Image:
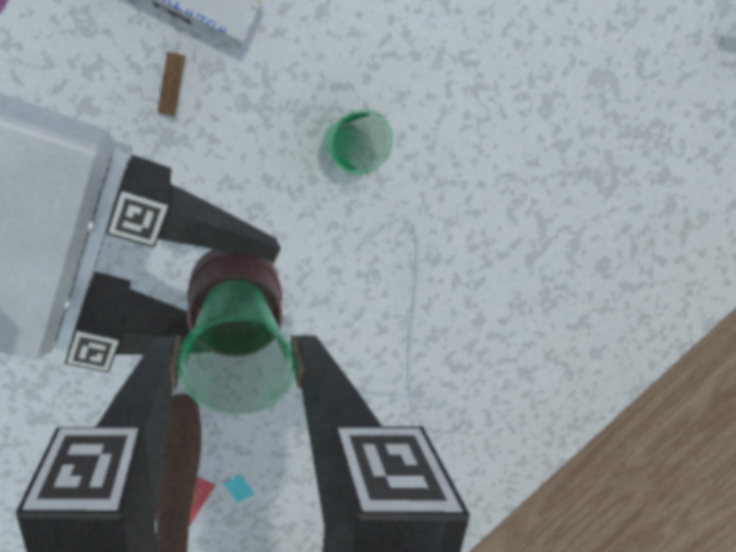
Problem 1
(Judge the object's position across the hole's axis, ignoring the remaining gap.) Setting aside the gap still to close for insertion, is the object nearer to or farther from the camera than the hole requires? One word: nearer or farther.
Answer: nearer
